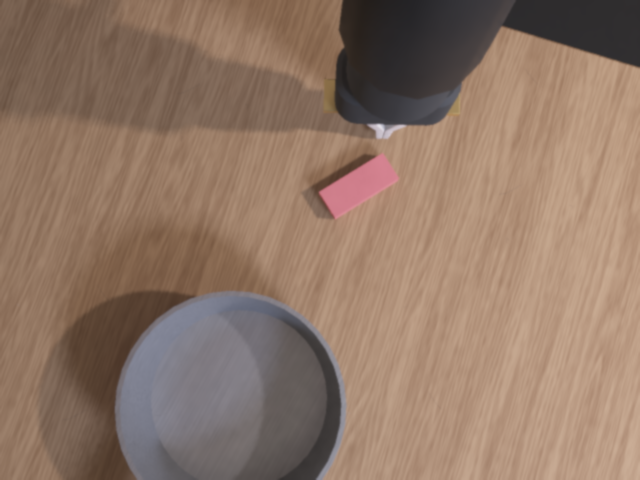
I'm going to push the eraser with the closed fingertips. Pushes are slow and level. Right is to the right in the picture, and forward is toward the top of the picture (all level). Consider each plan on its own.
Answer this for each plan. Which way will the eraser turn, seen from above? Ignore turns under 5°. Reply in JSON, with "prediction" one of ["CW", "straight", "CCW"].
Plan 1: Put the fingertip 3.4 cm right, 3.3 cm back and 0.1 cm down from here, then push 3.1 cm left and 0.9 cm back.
{"prediction": "straight"}
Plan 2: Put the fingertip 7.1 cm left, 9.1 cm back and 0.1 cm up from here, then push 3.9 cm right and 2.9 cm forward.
{"prediction": "straight"}
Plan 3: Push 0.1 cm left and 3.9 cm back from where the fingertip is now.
{"prediction": "CW"}
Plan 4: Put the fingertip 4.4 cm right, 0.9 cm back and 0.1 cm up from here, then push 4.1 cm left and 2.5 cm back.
{"prediction": "straight"}
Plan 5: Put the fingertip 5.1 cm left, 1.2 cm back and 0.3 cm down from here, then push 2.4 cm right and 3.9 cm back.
{"prediction": "CCW"}
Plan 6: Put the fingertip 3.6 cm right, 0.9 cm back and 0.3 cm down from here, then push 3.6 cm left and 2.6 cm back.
{"prediction": "straight"}
